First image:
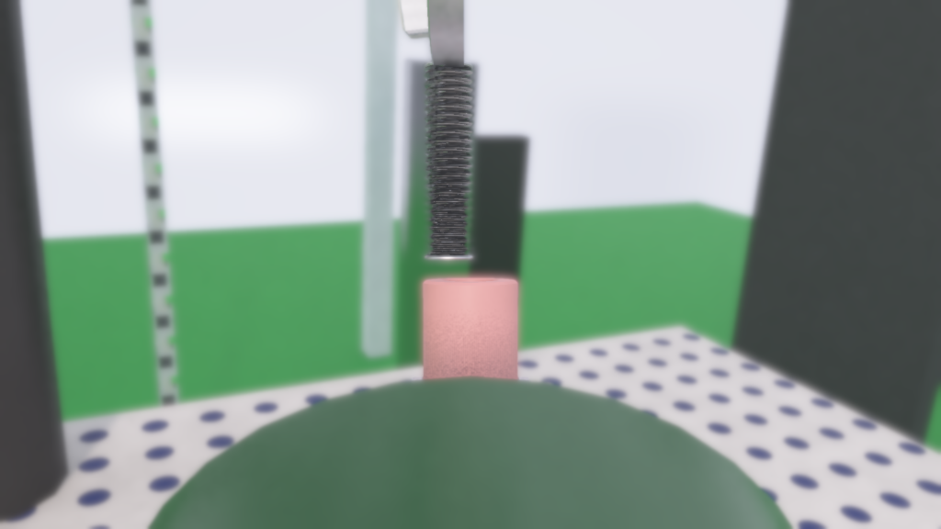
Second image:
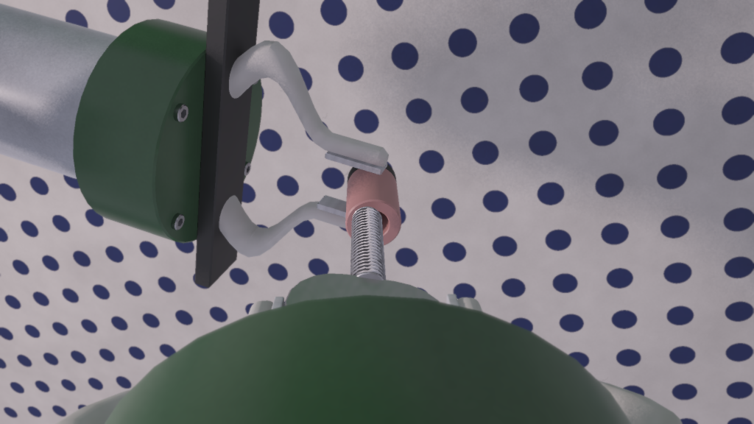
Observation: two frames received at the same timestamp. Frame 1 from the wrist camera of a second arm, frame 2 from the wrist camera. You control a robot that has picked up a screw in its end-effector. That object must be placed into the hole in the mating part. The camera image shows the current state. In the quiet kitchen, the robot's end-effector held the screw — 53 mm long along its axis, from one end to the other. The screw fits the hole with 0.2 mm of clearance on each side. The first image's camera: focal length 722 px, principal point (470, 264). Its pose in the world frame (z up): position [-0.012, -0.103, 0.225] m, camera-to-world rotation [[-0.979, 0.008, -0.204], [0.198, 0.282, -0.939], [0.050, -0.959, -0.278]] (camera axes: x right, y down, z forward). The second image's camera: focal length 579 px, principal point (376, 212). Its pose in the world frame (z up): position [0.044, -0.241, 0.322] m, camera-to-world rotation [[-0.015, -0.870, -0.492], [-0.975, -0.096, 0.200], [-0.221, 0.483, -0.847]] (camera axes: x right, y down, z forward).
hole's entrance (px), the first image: (470, 279)
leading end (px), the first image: (448, 259)
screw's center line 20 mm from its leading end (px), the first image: (448, 128)
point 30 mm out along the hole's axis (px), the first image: (470, 87)
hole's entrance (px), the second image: (373, 224)
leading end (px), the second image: (366, 218)
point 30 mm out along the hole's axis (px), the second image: (376, 292)
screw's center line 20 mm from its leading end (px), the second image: (367, 262)
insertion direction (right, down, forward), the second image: [-0.02, -0.49, 0.87]
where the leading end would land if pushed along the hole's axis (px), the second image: (366, 212)
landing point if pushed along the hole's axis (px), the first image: (448, 280)
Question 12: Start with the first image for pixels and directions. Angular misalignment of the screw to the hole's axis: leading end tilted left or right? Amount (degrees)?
0.0°
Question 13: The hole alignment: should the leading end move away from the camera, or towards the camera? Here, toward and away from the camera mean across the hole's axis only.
away
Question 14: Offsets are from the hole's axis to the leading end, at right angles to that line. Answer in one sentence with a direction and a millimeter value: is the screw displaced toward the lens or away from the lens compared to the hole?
It is displaced 2.4 mm toward the lens.
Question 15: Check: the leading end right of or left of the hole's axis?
left
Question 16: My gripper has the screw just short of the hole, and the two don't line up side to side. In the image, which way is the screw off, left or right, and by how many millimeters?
Left, 3.4 mm
